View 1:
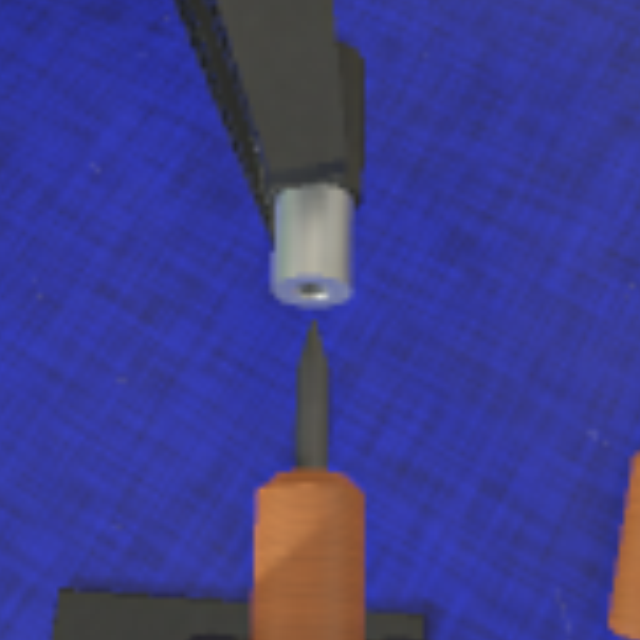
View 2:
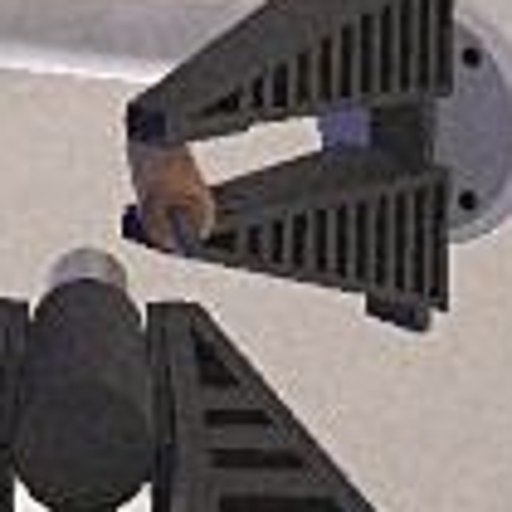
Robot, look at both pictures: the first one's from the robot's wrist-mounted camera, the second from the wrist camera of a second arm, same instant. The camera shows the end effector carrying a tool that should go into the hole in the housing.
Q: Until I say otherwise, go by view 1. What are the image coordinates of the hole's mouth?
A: [311, 291]
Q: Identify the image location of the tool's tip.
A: [313, 321]
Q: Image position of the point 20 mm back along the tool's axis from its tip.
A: [311, 479]
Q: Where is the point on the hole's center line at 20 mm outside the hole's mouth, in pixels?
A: [307, 427]
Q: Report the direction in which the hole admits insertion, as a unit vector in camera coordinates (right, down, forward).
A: [0.02, -0.88, 0.48]
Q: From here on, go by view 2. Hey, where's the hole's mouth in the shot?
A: [87, 289]
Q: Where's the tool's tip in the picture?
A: [194, 259]
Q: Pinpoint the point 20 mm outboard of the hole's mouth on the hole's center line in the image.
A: [88, 240]
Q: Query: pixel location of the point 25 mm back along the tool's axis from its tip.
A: [175, 206]
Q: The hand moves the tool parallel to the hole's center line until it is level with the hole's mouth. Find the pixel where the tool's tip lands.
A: [201, 287]
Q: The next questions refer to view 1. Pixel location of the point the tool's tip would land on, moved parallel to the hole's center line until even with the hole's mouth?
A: [316, 246]
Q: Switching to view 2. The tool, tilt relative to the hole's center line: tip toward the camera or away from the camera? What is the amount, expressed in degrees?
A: 1 deg away
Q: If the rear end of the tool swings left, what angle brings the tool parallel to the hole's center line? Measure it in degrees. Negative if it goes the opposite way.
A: -2
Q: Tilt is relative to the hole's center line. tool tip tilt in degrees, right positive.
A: 2
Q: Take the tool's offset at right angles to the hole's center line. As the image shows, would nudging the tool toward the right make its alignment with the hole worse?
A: Yes
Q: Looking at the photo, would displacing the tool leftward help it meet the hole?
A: Yes
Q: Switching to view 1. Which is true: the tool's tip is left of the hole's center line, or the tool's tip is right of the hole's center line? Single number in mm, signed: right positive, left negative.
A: 0.4
